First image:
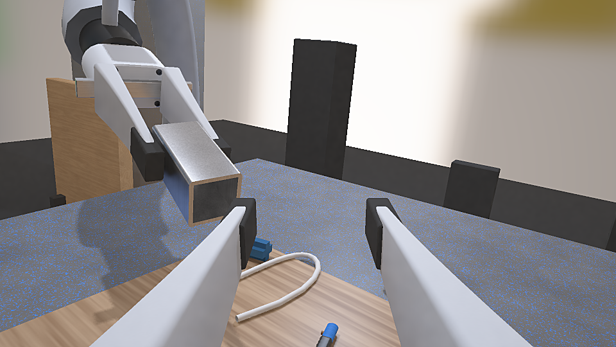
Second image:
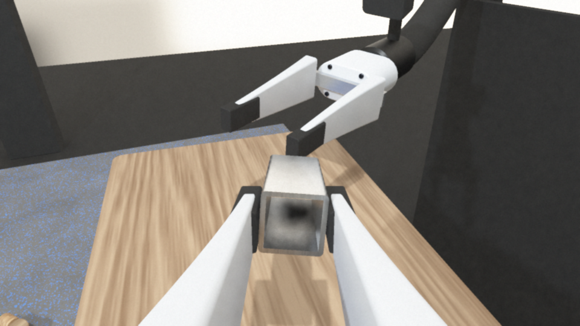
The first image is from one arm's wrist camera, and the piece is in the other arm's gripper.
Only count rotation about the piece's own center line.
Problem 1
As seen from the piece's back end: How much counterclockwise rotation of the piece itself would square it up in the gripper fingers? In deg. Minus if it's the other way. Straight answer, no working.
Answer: 4.4
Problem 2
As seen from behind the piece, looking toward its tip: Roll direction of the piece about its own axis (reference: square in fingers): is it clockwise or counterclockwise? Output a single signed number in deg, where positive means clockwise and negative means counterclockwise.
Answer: 4.4
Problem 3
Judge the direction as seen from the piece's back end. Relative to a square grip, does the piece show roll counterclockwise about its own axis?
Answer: No
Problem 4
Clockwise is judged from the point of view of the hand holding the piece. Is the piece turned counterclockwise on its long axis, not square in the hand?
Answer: No
